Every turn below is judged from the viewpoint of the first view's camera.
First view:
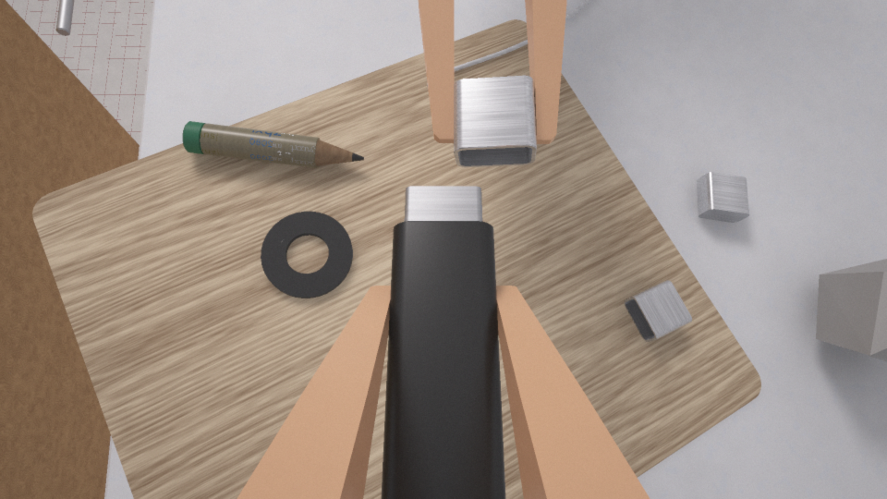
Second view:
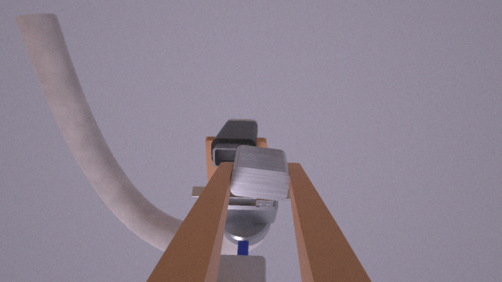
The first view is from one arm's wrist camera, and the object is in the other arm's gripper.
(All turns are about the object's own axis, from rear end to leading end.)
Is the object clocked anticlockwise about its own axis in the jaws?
yes
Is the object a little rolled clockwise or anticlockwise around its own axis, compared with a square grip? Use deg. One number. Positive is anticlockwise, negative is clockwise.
+7
